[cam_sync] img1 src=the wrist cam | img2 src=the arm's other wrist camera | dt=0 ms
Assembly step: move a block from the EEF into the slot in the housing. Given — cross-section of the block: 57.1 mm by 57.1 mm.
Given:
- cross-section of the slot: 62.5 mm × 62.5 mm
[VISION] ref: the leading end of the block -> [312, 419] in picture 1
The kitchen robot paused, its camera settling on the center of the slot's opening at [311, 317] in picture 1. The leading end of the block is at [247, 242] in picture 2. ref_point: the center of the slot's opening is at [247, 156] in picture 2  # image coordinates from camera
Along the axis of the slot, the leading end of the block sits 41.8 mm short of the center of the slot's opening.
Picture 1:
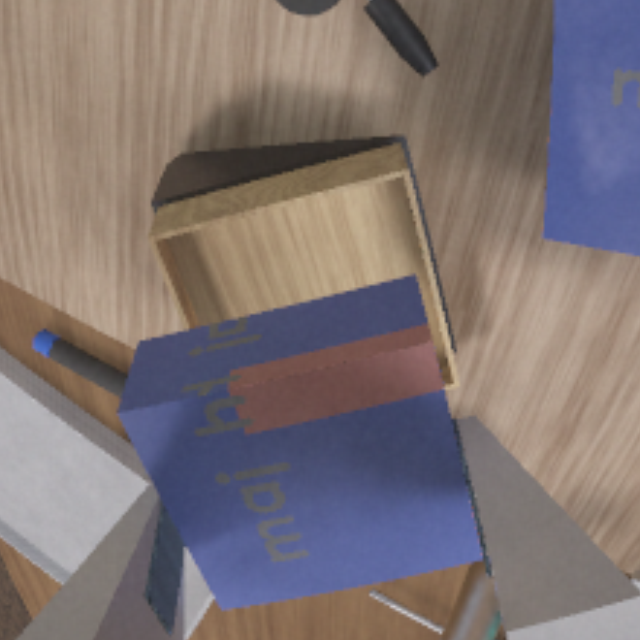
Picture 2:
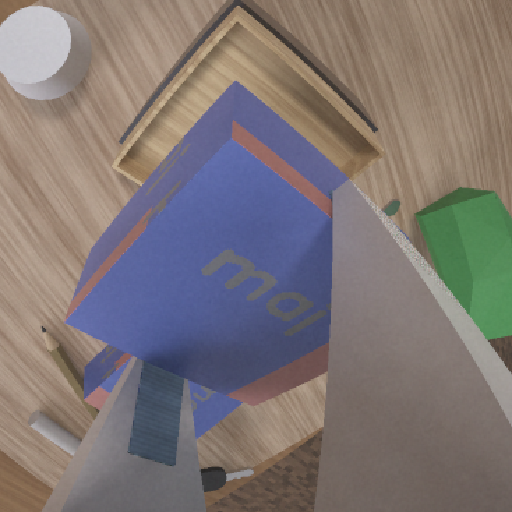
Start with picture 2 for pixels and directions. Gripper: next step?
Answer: It's lined up and straight, so push it straight in.
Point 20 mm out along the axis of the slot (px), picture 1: [312, 361]
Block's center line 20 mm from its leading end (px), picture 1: [313, 482]
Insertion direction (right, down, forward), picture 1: [0.00, -0.42, 0.91]
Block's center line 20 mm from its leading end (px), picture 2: [247, 307]
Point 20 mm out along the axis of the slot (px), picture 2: [247, 191]
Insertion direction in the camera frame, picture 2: [0.03, -0.70, 0.72]
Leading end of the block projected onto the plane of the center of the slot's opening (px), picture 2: [247, 155]
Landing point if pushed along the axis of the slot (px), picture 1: [310, 317]
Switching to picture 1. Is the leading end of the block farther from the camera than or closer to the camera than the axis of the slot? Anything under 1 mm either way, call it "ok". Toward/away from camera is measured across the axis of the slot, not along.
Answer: ok
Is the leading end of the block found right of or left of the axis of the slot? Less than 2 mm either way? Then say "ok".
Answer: ok
